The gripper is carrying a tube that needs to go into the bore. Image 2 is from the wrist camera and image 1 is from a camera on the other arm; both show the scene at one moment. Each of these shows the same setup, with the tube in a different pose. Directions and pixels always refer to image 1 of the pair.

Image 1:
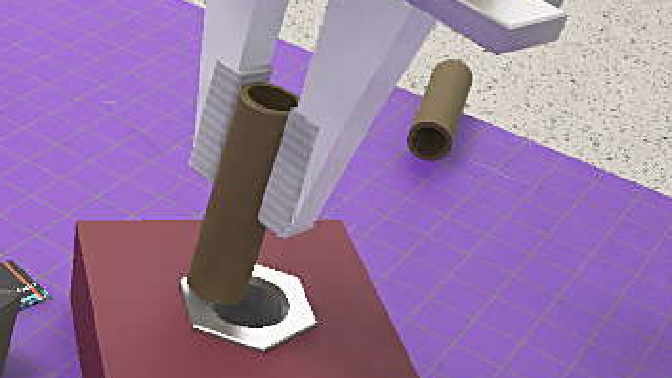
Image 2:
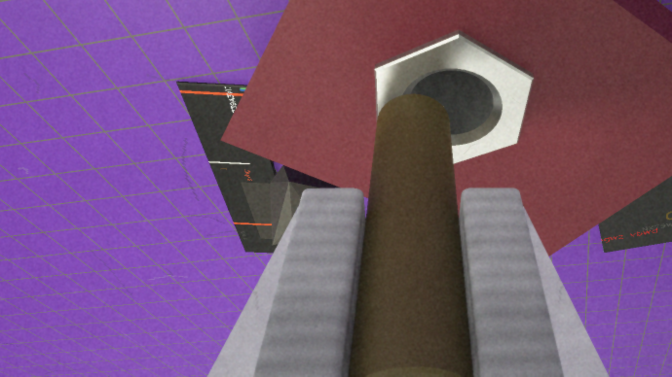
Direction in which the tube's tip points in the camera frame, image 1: [-0.21, 0.84, 0.51]

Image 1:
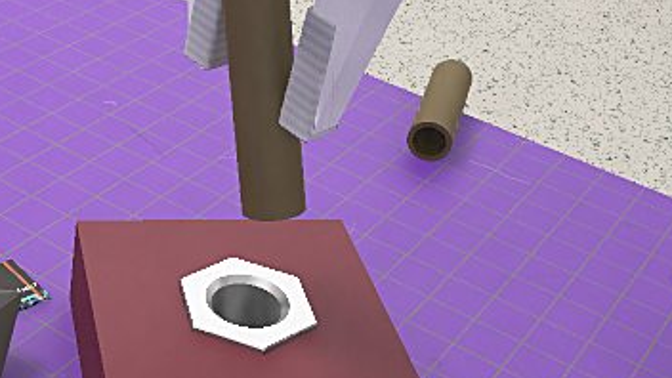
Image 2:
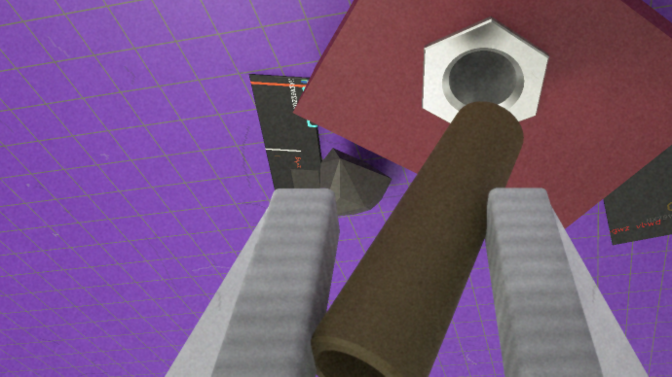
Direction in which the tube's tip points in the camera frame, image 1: [0.11, 0.95, 0.29]

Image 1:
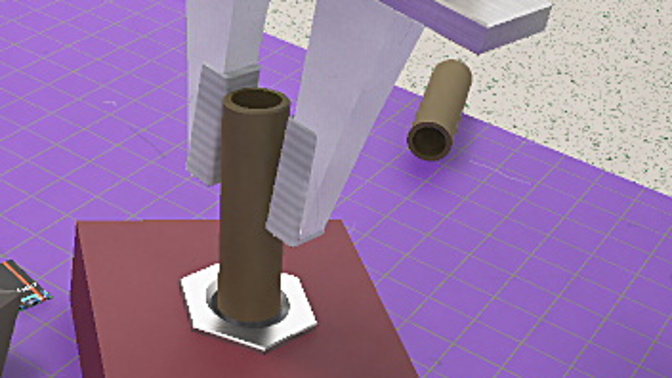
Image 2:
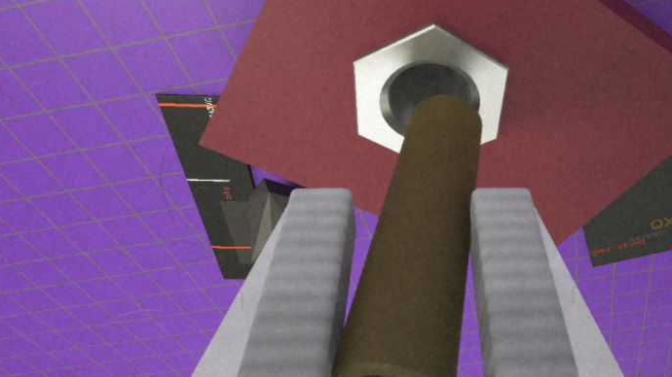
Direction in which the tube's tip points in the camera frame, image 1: [0.00, 0.90, 0.43]
